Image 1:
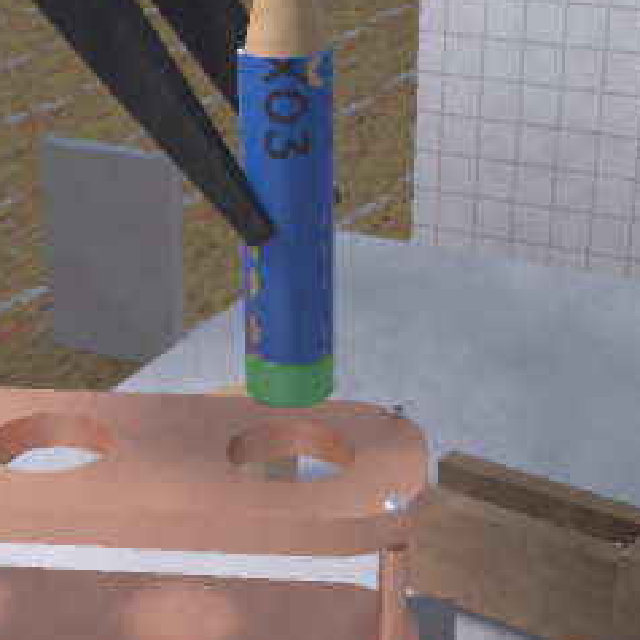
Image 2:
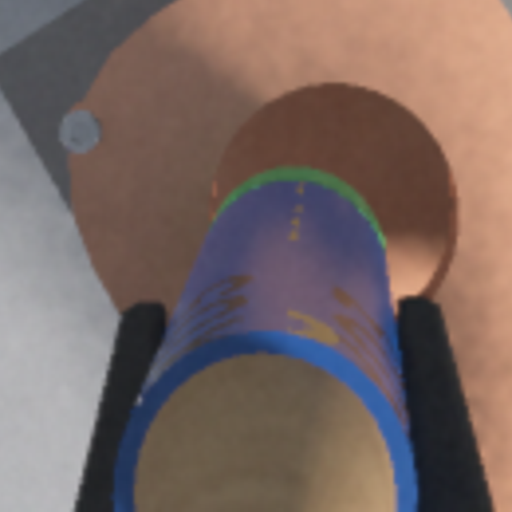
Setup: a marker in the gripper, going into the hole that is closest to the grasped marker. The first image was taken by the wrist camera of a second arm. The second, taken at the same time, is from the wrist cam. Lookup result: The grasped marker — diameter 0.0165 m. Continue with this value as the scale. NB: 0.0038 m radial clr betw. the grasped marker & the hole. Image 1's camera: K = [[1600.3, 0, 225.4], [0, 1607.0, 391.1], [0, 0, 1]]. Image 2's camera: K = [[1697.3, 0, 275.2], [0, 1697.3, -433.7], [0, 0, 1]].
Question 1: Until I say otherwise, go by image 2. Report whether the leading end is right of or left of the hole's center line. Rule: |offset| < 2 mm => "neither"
left

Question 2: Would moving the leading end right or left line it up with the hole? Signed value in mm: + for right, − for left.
3.8

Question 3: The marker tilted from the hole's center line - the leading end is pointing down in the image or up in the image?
up

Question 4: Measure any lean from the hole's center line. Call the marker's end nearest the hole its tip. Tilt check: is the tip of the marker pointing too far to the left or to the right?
right

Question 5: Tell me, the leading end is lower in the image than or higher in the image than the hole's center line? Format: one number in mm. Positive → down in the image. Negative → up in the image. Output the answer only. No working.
2.8
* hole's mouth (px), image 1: (290, 450)
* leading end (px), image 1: (290, 392)
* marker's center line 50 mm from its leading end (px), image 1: (287, 122)
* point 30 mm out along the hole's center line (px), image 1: (290, 298)
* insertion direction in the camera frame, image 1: [0.02, 0.90, 0.43]
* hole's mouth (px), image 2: (334, 213)
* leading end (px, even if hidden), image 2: (295, 260)
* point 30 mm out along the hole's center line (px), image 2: (343, 264)
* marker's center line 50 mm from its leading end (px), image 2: (273, 424)
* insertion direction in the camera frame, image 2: [0.01, 0.24, 0.97]
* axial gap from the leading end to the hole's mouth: 9.5 mm
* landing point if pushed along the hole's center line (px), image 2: (294, 244)
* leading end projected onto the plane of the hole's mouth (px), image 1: (290, 438)
